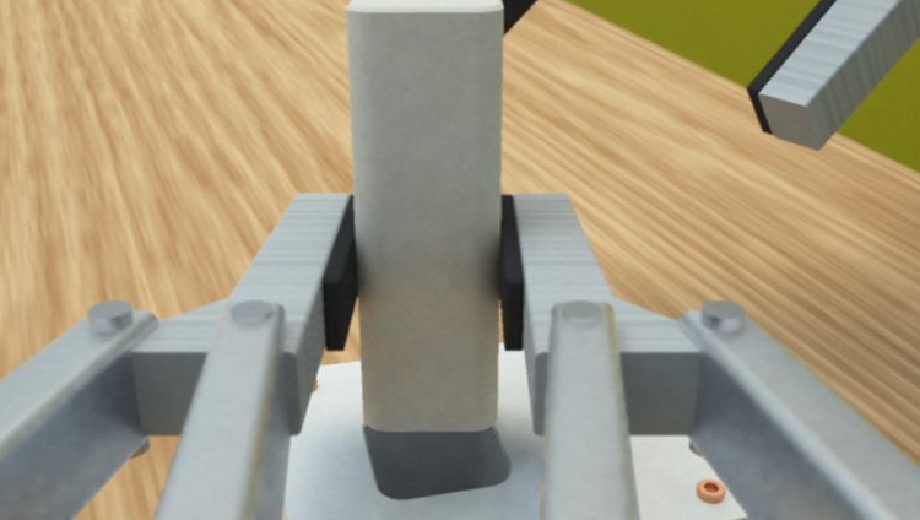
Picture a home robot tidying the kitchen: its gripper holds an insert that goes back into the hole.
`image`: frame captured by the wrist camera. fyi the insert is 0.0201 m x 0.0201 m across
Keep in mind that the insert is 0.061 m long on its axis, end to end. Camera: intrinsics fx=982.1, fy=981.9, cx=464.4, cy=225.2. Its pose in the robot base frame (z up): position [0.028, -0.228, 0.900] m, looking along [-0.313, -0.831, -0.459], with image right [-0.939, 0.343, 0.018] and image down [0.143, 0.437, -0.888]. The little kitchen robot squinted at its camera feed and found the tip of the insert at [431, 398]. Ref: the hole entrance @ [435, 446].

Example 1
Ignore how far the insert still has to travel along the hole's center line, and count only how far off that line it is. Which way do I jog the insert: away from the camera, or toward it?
toward

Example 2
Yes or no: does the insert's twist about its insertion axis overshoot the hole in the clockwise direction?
Yes

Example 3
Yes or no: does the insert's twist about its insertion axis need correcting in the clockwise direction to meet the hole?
No

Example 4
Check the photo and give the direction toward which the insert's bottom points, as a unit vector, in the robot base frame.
[0.02, 0.12, -0.99]

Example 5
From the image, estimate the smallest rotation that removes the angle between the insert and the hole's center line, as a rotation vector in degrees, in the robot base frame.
[-7, 1, 0]

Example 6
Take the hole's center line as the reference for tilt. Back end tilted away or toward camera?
away

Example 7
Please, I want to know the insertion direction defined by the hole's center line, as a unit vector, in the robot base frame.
[0.00, 0.00, -1.00]

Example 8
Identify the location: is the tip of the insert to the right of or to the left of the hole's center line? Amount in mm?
left, 0.6 mm

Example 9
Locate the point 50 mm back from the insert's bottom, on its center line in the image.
[427, 78]

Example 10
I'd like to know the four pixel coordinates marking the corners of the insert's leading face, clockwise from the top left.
[375, 368], [491, 368], [494, 431], [364, 431]

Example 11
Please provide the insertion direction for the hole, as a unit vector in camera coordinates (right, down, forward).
[-0.02, 0.89, 0.46]

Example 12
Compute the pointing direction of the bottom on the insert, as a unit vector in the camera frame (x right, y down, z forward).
[0.00, 0.94, 0.35]

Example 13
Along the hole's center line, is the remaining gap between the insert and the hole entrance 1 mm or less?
no

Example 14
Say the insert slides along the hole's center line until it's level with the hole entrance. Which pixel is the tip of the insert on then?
[431, 437]

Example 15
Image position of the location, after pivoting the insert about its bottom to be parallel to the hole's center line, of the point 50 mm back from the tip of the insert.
[432, 91]
